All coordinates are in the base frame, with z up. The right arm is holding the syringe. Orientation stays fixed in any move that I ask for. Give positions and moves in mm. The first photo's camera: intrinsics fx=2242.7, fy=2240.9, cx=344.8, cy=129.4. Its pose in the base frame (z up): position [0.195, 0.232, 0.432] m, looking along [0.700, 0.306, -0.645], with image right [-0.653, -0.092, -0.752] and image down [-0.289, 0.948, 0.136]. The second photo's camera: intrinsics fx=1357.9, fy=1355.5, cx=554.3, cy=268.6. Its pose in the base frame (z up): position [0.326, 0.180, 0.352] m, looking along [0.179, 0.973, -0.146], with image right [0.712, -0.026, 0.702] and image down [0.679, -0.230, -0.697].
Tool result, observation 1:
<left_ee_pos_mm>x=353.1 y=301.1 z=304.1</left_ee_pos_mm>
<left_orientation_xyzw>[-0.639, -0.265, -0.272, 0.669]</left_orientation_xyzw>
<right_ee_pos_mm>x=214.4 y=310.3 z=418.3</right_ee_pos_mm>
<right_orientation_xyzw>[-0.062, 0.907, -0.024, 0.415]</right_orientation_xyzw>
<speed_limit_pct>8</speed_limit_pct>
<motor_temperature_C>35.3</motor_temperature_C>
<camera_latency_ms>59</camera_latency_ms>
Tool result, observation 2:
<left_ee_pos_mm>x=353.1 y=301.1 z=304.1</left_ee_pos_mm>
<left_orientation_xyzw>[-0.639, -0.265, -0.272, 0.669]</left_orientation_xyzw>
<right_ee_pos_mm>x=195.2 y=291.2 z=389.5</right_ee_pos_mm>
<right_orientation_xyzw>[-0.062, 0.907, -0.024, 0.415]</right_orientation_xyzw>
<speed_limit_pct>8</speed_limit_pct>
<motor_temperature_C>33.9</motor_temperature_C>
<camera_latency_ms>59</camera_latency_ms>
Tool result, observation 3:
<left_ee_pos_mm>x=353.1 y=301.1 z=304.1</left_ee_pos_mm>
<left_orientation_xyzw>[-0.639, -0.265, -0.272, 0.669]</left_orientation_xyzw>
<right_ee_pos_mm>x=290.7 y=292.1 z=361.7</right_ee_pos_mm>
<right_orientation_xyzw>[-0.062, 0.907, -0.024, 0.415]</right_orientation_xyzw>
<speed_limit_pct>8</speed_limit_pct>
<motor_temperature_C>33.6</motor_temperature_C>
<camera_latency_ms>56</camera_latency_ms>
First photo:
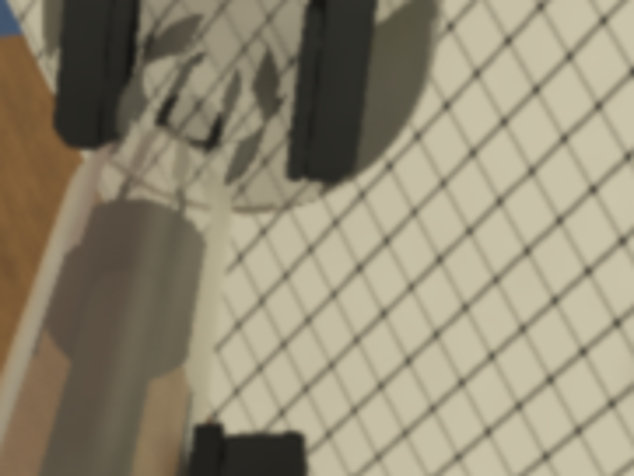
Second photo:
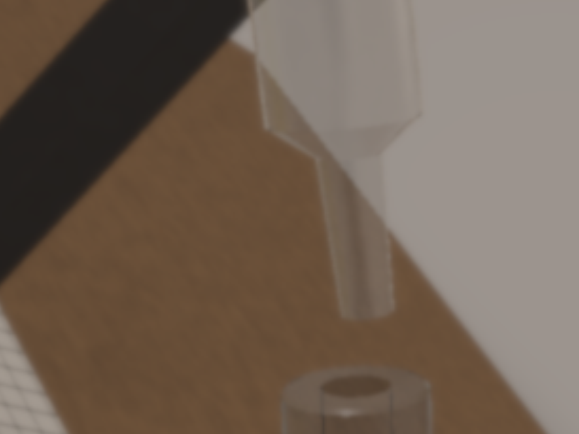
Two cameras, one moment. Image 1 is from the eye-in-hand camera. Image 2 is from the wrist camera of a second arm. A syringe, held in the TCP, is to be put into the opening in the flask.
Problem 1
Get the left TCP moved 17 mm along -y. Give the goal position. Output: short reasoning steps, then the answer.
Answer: Now at x=353.1 y=301.1 z=304.1
Move by x=0.0 y=-17.0 z=0.0
x: 353.1 + 0.0 = 353.1
y: 301.1 - 17.0 = 284.1
z: 304.1 + 0.0 = 304.1
Answer: x=353.1 y=284.1 z=304.1

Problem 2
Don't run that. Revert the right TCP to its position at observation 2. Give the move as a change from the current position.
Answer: x=-95.5 y=-0.9 z=27.8

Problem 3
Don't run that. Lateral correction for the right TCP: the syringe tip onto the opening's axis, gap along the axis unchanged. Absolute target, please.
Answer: x=289.9 y=291.9 z=360.9

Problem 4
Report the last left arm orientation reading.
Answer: [-0.639, -0.265, -0.272, 0.669]
